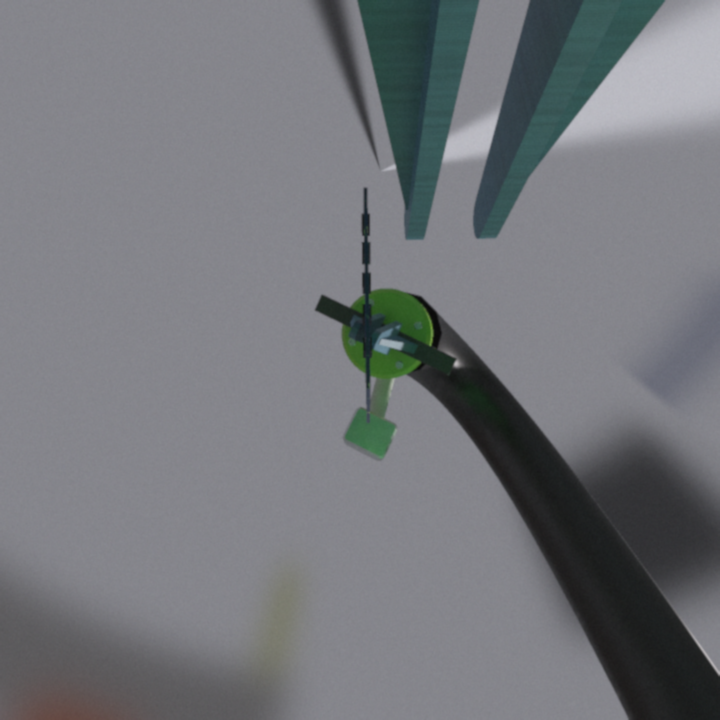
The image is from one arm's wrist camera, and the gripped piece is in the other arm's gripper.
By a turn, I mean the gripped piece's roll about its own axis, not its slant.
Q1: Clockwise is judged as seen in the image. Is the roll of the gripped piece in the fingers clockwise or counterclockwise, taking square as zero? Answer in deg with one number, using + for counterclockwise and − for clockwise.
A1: 28

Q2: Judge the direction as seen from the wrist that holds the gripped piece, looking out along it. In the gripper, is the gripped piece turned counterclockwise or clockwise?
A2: clockwise

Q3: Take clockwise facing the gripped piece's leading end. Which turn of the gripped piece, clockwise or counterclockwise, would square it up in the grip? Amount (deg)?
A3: 28 deg clockwise
